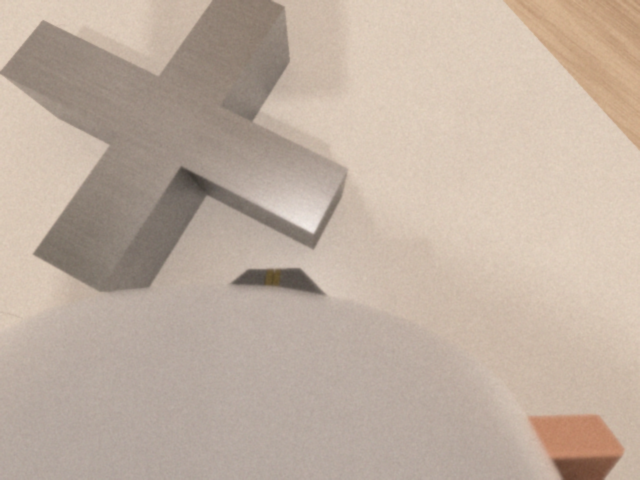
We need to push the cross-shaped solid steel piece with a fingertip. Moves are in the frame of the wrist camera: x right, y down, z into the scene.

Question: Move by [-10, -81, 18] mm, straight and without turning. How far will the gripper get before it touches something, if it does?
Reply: About 10 mm

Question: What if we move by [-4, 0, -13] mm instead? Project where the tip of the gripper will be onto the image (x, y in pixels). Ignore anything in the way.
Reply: [252, 288]

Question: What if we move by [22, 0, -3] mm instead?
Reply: [359, 283]
